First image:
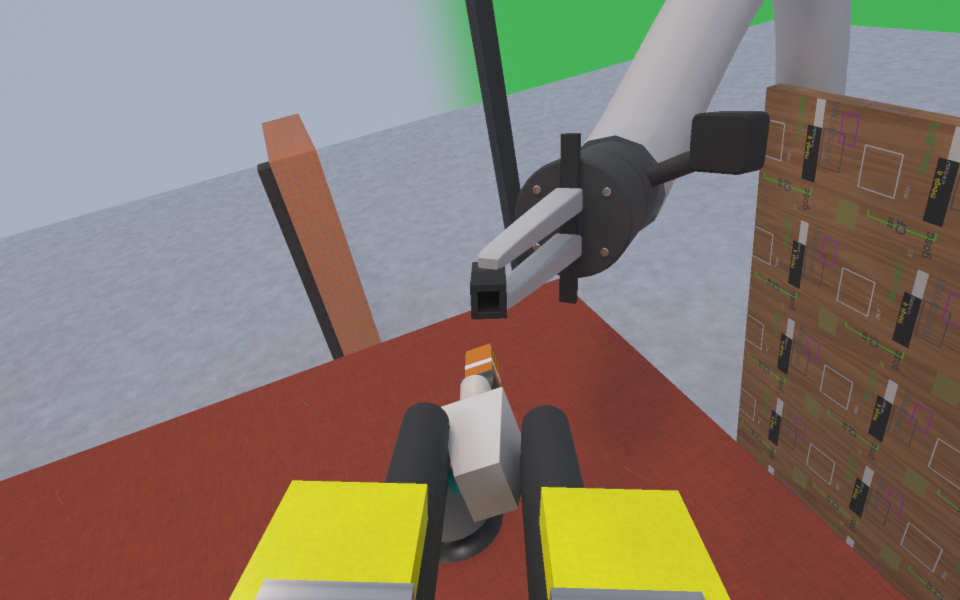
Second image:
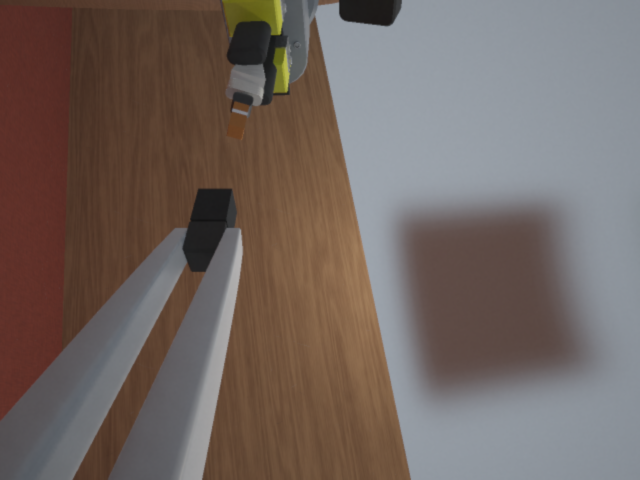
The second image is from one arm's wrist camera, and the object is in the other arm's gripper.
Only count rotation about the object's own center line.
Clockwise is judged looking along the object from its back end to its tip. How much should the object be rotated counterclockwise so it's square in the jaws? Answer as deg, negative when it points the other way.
-21

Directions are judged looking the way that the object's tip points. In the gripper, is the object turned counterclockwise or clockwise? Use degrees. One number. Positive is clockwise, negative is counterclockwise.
-21
